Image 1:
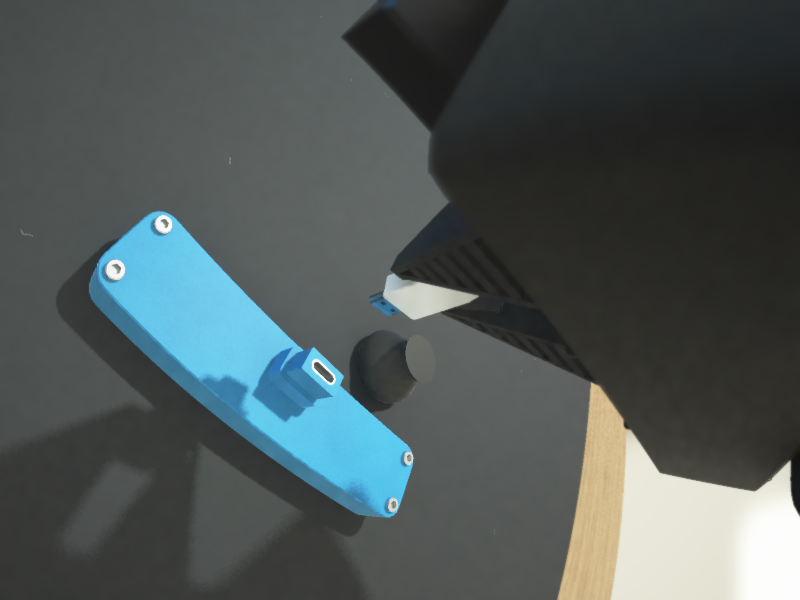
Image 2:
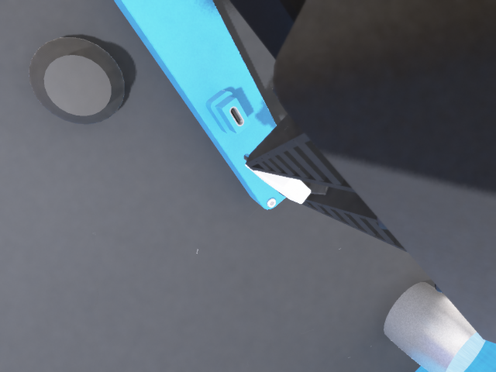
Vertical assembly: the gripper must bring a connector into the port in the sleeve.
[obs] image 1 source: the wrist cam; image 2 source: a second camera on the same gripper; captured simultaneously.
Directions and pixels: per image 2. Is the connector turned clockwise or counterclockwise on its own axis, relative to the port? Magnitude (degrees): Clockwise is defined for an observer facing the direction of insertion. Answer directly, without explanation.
counterclockwise, 15°
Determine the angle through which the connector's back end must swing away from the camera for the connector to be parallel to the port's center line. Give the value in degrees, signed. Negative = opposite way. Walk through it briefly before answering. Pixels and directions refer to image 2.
If it were straight, the connector would be seen about 33° from end-on
It's seen about 33° from end-on
Its back end leans 33 - 33 = 0°
=> 0
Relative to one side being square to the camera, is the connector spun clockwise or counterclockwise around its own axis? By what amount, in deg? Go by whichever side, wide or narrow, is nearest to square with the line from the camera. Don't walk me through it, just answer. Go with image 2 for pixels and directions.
clockwise, 8°
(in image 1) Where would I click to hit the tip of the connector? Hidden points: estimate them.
(379, 306)
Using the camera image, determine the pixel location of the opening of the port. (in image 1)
(323, 372)
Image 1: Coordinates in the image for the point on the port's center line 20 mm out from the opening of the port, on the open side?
(373, 359)
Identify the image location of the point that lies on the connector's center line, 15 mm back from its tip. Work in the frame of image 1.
(425, 289)
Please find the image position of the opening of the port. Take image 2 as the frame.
(236, 116)
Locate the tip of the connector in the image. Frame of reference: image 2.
(251, 160)
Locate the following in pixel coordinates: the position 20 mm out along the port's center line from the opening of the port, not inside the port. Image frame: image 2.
(259, 125)
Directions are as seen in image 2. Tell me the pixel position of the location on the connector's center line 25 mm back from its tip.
(288, 184)
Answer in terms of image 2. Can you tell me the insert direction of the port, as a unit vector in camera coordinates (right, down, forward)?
[-0.46, -0.36, 0.81]
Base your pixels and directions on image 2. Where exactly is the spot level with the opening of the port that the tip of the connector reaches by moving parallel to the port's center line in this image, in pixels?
(226, 145)
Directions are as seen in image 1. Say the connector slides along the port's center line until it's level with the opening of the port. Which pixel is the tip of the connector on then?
(321, 327)
